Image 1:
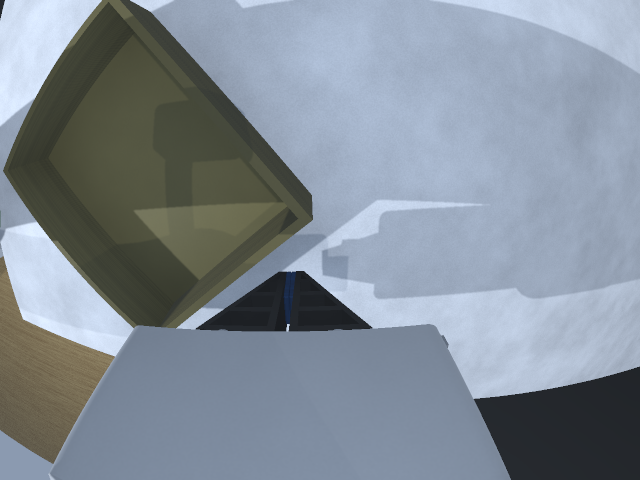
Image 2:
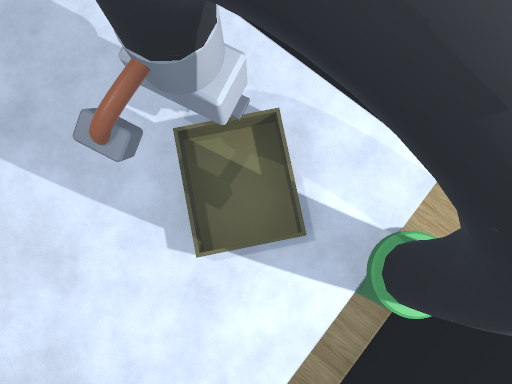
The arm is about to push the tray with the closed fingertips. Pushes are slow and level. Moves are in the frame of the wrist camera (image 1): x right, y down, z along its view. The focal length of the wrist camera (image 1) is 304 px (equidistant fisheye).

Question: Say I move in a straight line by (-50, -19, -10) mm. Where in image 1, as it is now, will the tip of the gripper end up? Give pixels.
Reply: (188, 246)

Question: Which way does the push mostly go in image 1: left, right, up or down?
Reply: left

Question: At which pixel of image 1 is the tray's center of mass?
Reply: (140, 174)

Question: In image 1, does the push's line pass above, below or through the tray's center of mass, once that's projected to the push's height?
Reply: Below it

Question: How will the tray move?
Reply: It slides, and turns clockwise by about 10° (seen from above).

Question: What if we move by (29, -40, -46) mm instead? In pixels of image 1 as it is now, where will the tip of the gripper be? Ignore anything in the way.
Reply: (364, 186)

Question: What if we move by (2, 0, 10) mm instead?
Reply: (298, 281)

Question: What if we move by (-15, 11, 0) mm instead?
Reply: (263, 305)

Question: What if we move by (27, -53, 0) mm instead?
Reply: (346, 178)
